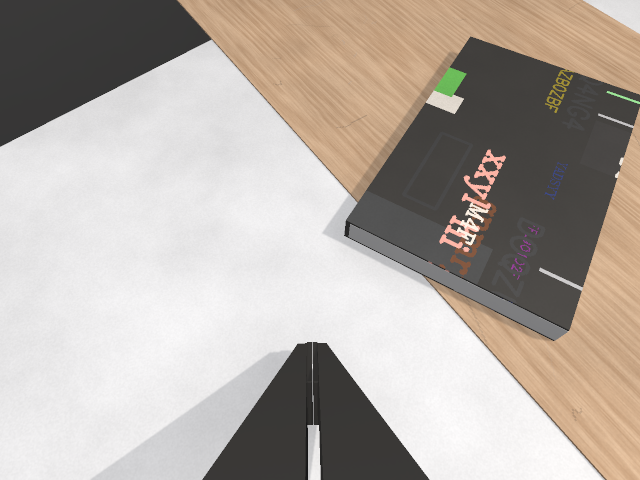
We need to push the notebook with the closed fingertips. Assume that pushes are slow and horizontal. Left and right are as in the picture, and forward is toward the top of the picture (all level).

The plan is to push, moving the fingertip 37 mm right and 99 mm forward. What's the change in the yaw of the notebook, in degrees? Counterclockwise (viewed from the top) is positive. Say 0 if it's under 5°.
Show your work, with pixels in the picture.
The push goes from (312, 361) to (393, 150).
In the picture, it goes mostly up.
The center of mass is at (504, 160).
The push's line passes left of the center of mass.
Pushing up, left of the center of mass, turns it clockwise.
Answer: -24
